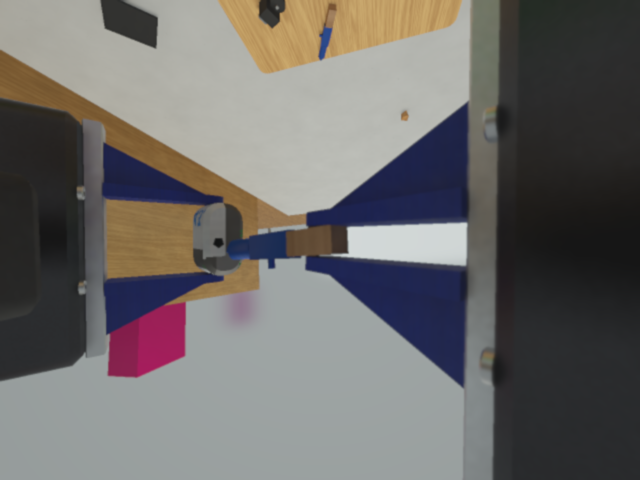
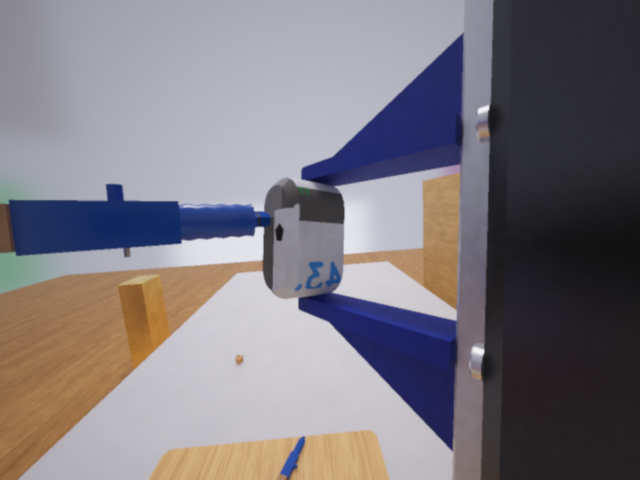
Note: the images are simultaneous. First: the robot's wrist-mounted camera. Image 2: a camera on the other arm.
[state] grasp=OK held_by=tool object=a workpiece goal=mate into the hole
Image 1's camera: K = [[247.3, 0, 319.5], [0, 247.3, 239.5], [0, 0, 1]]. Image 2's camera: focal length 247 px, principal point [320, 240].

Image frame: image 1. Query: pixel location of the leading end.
[229, 250]
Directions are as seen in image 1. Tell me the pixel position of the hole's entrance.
[218, 242]
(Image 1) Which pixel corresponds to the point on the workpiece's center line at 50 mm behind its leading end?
[302, 243]
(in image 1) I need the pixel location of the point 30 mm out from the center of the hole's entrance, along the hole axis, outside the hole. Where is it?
[248, 245]
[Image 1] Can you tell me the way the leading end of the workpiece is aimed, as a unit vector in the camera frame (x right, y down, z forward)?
[-0.72, 0.07, 0.69]
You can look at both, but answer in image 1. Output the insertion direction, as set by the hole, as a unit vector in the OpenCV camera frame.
[-0.67, -0.02, 0.74]
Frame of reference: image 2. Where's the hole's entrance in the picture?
[279, 232]
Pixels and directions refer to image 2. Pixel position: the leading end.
[268, 219]
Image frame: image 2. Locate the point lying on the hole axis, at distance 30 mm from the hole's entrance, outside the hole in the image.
[140, 227]
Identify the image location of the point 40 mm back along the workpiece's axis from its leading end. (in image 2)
[71, 226]
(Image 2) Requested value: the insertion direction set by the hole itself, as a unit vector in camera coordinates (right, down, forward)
[0.80, 0.02, 0.60]
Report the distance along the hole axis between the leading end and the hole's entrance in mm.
0.9 mm
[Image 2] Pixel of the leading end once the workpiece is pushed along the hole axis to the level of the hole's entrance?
[271, 220]
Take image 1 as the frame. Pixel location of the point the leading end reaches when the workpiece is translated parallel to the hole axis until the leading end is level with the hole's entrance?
[228, 250]
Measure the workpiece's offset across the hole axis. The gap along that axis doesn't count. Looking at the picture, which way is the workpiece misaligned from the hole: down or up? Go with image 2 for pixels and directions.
Up
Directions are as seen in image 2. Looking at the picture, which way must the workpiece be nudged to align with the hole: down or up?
Down
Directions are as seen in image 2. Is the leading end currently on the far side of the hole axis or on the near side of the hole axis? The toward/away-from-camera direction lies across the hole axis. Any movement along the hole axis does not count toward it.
Far side
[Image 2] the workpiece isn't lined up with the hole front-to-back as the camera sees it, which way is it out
back, away from the camera
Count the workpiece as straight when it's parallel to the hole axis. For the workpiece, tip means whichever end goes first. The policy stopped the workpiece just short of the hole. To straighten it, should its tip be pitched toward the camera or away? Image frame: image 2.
Its tip should be pitched away from the camera.
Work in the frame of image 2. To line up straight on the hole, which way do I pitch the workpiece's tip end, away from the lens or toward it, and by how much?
Away from the lens, 4.3°
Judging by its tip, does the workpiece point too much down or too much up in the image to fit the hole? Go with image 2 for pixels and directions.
up
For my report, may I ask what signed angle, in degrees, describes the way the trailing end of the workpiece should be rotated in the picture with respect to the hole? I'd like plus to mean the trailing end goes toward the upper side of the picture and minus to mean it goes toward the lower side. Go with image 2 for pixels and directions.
+5.6°
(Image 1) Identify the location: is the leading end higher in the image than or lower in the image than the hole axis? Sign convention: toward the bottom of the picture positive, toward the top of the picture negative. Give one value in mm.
2.9
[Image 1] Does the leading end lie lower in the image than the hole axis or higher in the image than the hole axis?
Lower
